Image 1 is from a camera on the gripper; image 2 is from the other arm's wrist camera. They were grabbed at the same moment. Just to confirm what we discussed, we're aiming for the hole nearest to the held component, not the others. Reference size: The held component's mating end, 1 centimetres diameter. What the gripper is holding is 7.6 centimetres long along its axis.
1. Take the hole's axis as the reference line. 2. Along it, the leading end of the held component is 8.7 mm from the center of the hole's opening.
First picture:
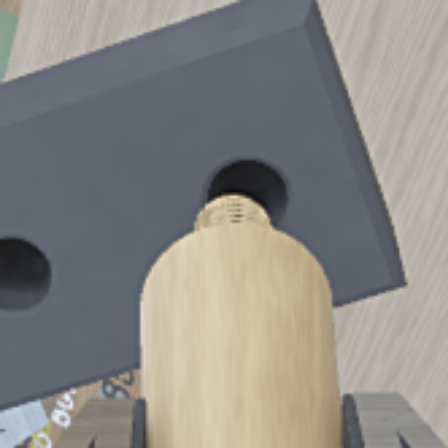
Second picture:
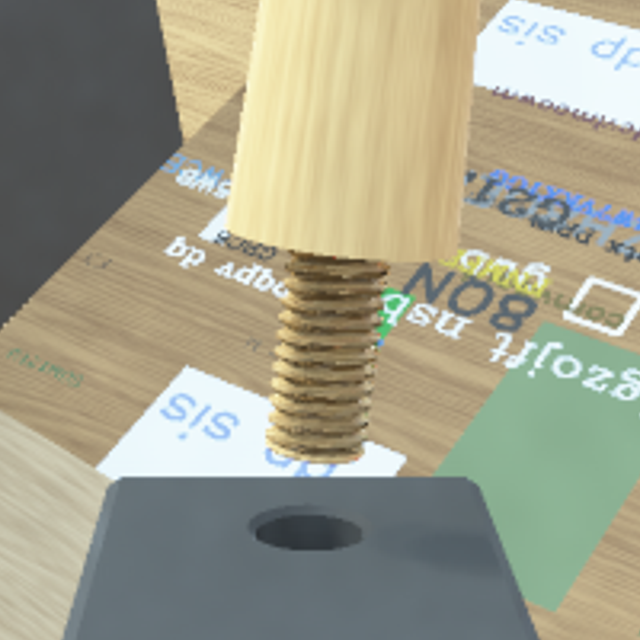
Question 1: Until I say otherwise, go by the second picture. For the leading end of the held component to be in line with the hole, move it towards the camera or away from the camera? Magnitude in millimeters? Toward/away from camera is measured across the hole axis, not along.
1.8 mm away

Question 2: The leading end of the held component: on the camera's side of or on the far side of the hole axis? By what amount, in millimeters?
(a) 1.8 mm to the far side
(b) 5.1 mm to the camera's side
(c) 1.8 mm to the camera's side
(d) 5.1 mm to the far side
c

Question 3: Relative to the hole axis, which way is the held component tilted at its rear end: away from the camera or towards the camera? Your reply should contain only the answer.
away

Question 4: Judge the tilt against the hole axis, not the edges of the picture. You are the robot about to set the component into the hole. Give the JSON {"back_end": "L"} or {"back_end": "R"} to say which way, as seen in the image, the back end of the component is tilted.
{"back_end": "R"}

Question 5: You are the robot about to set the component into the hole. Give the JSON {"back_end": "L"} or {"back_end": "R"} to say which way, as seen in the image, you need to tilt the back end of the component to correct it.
{"back_end": "L"}
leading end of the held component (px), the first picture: (232, 229)
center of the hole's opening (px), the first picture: (247, 200)
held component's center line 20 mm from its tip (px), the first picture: (236, 309)
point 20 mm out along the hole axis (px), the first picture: (242, 257)
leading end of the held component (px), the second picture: (314, 450)
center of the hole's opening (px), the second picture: (310, 526)
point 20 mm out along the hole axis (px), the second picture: (312, 329)
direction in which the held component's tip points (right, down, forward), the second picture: [-0.11, 0.94, 0.31]
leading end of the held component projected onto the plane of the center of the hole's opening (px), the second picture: (313, 533)
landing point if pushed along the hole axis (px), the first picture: (235, 206)
